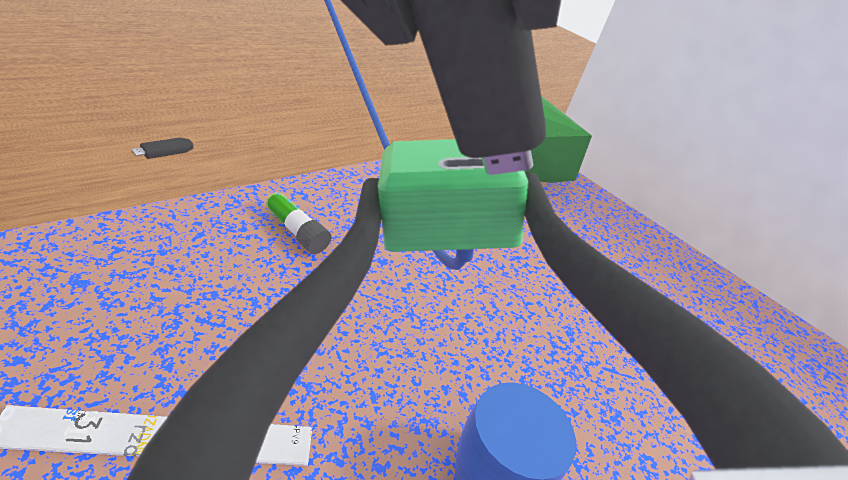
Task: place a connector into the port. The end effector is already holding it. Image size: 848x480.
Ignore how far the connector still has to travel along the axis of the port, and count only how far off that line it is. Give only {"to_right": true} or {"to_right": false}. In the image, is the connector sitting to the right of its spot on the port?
{"to_right": true}

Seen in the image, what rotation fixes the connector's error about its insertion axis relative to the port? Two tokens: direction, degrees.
anticlockwise 10

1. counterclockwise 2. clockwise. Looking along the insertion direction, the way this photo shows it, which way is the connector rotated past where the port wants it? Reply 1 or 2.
2

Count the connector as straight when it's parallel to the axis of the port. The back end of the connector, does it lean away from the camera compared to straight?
No

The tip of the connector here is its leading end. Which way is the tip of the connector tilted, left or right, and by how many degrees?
Right, 13 degrees

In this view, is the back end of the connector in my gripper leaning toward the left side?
Yes

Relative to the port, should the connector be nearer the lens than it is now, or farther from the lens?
Farther
